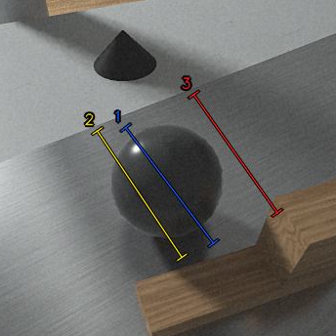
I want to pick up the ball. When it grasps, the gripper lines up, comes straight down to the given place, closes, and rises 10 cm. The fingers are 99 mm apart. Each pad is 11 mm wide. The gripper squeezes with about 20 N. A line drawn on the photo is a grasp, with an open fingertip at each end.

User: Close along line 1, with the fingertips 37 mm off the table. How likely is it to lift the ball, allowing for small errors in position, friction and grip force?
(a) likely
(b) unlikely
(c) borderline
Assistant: a
